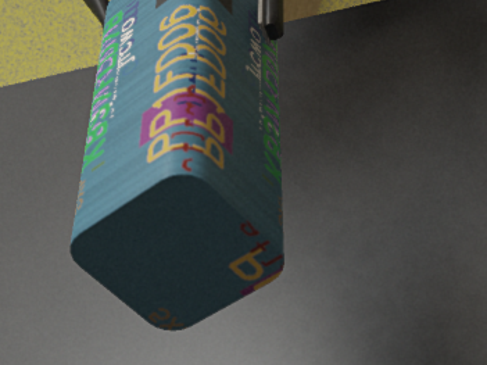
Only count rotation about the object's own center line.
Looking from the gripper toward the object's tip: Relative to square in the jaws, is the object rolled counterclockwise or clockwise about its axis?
clockwise
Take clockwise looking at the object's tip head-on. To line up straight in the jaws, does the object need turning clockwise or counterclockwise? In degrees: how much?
17.9° clockwise
